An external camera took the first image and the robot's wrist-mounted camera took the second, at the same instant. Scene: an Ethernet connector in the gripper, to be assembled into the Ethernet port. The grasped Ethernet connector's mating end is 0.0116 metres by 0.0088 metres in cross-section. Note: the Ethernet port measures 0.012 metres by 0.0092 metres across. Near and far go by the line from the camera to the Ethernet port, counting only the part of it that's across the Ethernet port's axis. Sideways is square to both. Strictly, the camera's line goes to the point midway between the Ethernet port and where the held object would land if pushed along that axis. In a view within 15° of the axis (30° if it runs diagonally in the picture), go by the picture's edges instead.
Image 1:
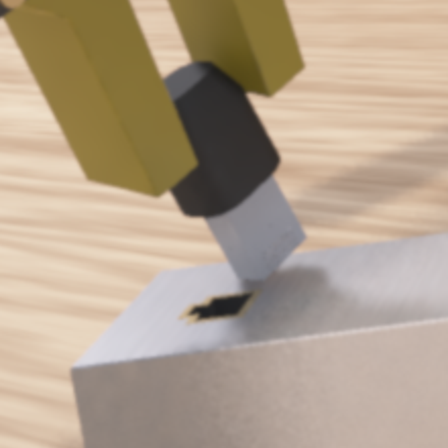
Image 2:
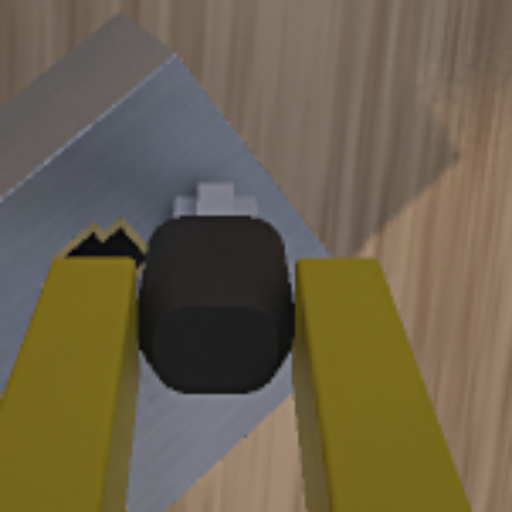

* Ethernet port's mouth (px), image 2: (102, 270)
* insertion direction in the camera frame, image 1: [0.14, 0.98, 0.13]

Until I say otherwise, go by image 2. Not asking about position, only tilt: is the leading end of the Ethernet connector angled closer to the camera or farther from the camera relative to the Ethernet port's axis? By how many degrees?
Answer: 12° farther

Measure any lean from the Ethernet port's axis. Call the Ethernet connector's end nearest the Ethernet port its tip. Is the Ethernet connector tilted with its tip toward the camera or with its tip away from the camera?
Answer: It's tilted 12° with its tip away from the camera.
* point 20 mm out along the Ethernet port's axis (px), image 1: (203, 186)
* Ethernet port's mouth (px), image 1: (224, 306)
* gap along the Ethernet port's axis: 2 mm
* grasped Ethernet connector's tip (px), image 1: (273, 258)

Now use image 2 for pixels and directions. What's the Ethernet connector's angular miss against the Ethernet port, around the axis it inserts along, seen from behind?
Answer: 36 degrees clockwise
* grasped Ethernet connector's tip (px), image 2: (215, 218)
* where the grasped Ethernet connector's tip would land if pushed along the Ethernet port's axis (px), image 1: (275, 271)
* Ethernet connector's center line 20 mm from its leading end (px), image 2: (215, 281)
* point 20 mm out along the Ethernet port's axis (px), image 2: (140, 343)
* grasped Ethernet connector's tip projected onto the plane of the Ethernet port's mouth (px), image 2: (210, 212)

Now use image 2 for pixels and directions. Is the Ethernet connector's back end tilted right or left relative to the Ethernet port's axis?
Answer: left

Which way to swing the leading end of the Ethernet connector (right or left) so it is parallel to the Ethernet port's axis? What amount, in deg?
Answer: 17° left
